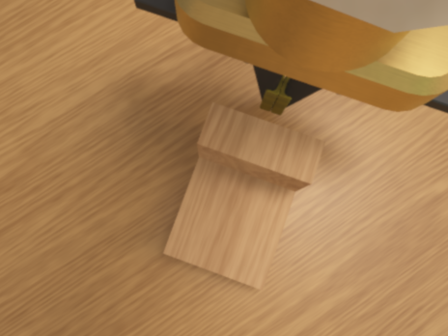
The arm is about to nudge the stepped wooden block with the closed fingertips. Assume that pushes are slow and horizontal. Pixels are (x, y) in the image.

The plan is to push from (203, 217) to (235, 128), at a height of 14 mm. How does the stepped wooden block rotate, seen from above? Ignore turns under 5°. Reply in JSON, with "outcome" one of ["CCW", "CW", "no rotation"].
{"outcome": "CW"}

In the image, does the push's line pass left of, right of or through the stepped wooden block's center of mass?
Left of it

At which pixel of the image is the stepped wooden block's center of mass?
(245, 180)
